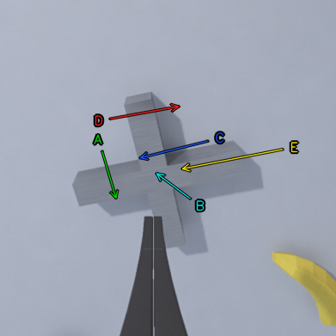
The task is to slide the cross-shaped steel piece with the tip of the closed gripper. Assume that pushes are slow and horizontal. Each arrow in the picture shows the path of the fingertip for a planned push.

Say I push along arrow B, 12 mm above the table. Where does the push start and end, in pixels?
From [190, 198] to [156, 173]

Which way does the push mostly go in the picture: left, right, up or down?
left

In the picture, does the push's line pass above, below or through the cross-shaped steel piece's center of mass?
Through it

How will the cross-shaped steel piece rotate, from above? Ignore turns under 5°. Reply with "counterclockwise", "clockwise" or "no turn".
no turn
